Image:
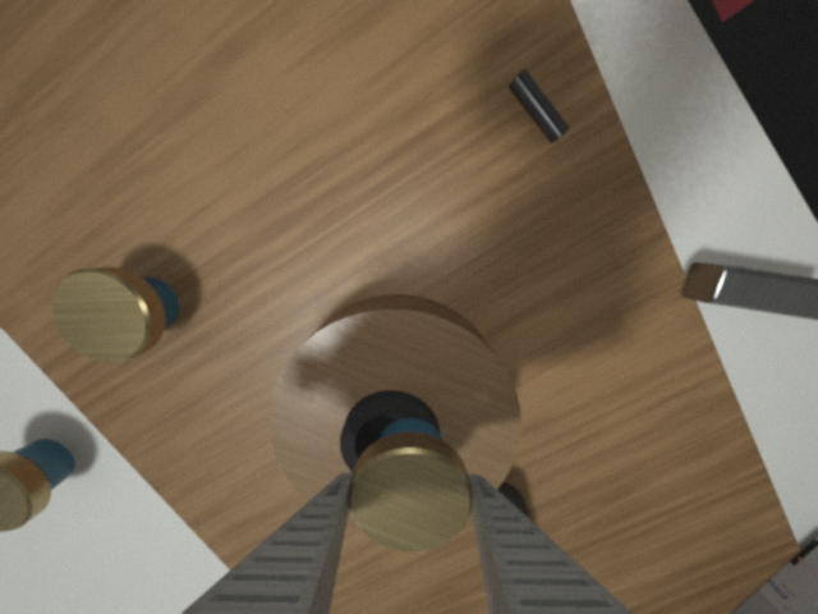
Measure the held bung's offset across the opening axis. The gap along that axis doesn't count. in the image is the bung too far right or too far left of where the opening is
too far right
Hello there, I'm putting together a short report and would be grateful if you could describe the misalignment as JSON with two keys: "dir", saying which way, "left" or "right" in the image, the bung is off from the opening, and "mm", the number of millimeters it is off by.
{"dir": "right", "mm": 7.2}
